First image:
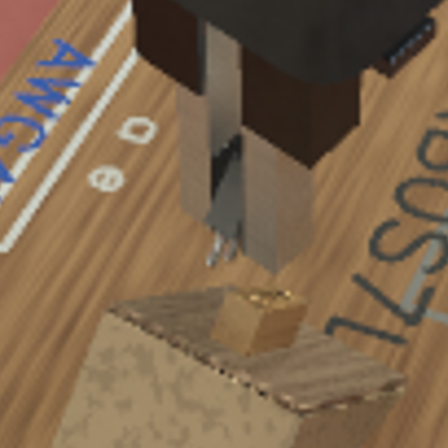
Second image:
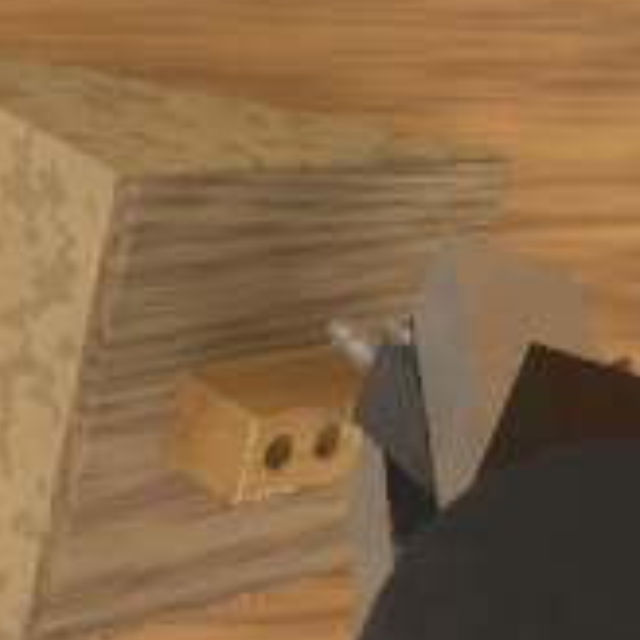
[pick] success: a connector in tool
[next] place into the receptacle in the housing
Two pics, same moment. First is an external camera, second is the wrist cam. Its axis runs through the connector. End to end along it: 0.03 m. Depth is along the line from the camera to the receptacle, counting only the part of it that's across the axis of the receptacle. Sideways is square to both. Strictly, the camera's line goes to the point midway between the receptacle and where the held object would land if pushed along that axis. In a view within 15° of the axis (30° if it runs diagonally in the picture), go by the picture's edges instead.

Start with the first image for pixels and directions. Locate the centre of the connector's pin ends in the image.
x=228, y=258

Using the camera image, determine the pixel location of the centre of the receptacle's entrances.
x=270, y=296

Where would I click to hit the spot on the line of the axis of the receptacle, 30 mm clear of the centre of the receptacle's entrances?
x=314, y=186

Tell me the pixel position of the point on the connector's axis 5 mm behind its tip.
x=236, y=242

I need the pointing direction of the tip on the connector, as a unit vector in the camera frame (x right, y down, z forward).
[-0.37, 0.87, 0.34]

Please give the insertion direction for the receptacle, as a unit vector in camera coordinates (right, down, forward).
[-0.36, 0.92, 0.16]

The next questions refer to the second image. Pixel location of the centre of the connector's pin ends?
x=393, y=329

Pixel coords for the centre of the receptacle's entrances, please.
x=331, y=442

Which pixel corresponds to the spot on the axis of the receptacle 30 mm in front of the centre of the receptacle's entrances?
x=534, y=569

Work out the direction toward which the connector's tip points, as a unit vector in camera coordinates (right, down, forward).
[-0.57, -0.41, 0.71]

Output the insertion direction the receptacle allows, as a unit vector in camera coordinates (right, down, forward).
[-0.71, -0.31, 0.63]

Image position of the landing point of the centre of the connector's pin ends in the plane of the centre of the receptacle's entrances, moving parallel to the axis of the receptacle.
x=374, y=318

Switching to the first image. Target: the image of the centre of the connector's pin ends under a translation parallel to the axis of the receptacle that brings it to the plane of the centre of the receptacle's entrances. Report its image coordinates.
x=224, y=269

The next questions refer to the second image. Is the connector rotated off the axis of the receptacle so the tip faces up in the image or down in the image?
Up

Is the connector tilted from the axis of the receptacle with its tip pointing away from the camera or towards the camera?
Away

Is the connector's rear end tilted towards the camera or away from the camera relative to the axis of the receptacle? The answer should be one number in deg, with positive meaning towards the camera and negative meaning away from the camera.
5

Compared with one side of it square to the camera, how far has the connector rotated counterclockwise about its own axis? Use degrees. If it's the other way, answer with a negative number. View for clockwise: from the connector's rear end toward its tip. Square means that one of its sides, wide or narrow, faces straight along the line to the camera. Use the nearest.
29
